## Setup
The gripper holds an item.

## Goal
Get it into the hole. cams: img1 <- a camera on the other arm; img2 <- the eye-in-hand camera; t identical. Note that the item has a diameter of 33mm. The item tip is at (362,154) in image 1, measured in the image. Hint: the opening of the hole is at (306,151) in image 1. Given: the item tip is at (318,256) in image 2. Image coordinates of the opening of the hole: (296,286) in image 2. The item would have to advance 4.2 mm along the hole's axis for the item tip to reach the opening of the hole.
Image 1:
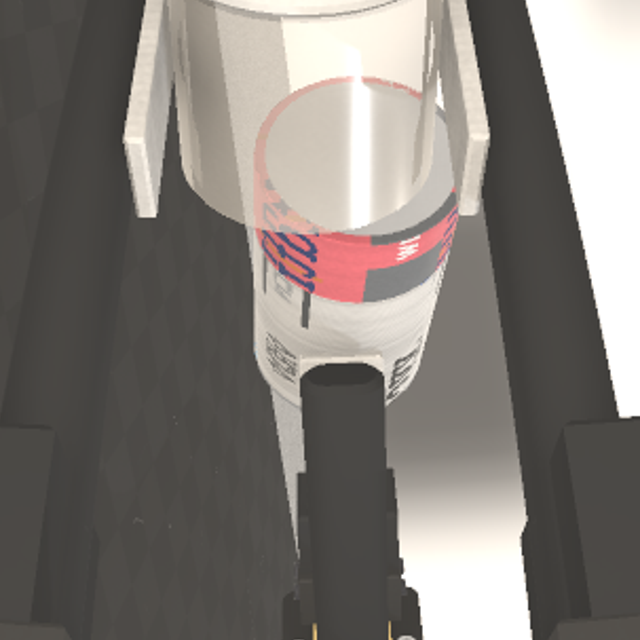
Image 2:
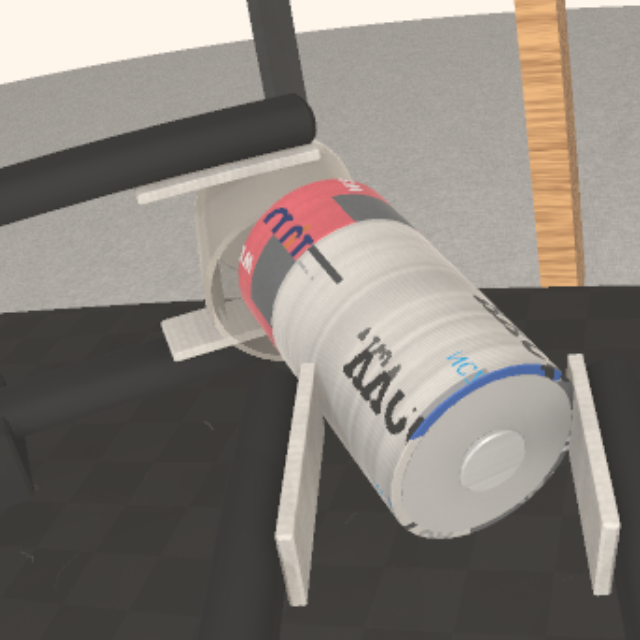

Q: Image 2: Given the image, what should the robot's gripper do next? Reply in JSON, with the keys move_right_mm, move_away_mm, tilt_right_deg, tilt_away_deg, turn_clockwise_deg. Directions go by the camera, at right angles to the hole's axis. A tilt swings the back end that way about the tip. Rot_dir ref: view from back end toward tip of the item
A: {"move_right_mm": -5.8, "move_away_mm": 7.7, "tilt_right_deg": -14, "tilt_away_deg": -5, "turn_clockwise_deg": 0}
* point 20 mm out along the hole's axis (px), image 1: (307,252)
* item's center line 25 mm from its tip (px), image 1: (350,244)
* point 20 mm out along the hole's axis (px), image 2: (312,344)
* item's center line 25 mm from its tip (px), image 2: (378,326)
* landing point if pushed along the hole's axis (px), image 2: (315,245)
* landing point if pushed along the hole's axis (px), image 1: (362,132)
